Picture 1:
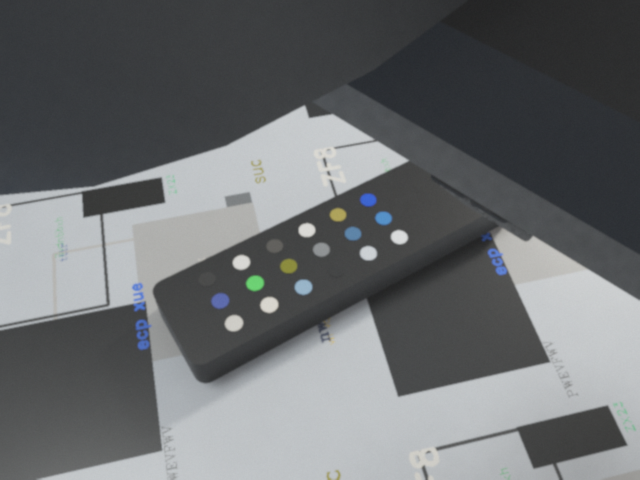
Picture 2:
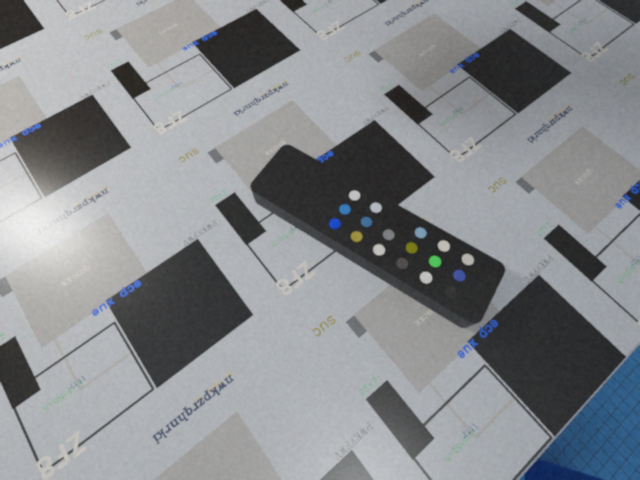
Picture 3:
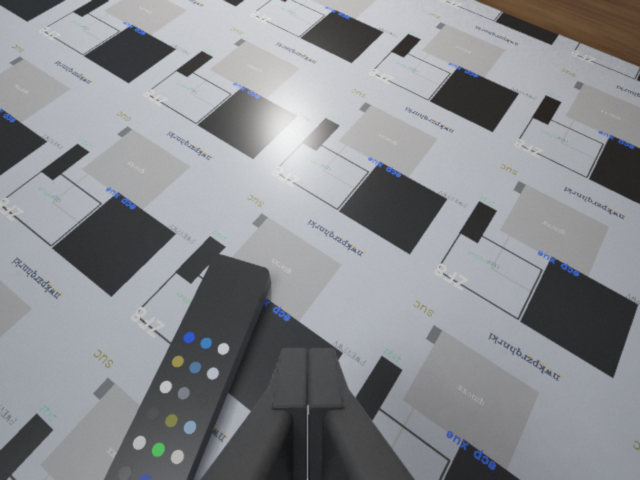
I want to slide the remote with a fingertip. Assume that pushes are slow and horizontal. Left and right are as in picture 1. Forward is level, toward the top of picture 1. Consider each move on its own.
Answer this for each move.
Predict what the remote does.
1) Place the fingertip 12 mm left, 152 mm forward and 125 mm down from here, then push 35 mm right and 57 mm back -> It slides, and turns clockwise by about 25° (seen from above).
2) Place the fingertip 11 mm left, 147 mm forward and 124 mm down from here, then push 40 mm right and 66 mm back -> It slides, and turns clockwise by about 35° (seen from above).
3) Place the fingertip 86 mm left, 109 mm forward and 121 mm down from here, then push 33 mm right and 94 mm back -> It slides, and turns counterclockwise by about 40° (seen from above).
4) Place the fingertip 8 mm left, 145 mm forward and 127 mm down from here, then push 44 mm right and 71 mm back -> It slides, and turns clockwise by about 40° (seen from above).
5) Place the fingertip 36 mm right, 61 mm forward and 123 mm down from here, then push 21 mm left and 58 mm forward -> It slides, and turns counterclockwise by about 25° (seen from above).
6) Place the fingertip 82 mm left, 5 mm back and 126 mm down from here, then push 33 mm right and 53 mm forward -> It slides, and turns clockwise by about 15° (seen from above).
